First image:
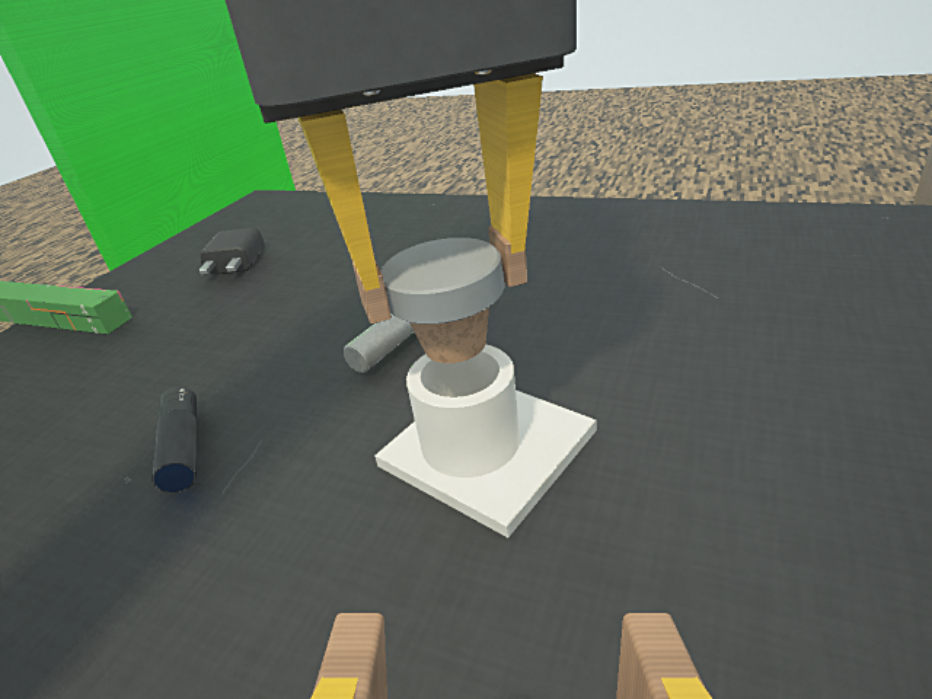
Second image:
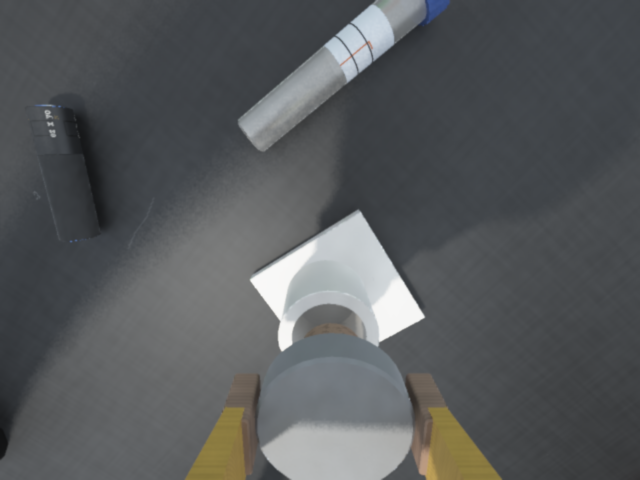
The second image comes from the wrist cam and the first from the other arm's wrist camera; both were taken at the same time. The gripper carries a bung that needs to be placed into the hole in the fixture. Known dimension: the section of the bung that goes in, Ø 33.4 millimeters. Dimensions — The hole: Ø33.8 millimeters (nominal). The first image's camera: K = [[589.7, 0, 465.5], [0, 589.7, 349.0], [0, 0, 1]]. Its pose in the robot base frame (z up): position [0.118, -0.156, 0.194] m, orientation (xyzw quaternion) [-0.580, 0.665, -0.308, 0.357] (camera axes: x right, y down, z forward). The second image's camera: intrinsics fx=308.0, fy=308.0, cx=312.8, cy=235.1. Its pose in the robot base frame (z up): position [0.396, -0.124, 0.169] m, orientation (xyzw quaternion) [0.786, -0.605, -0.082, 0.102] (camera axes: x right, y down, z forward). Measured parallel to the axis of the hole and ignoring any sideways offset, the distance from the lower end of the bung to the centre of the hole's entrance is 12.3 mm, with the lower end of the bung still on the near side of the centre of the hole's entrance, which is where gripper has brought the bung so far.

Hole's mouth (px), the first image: (459, 372)
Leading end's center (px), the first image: (455, 345)
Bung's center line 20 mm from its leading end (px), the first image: (447, 303)
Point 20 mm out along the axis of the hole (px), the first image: (453, 332)
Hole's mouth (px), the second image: (329, 337)
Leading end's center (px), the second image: (331, 351)
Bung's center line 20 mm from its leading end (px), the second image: (332, 386)
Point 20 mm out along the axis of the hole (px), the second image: (331, 367)
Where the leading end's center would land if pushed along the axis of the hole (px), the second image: (329, 334)
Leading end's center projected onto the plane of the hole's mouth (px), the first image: (459, 369)
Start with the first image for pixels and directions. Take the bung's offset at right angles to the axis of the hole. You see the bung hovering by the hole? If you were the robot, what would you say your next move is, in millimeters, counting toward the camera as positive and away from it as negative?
+1.8 mm
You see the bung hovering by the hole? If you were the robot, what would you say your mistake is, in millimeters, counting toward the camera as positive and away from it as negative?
-1.8 mm
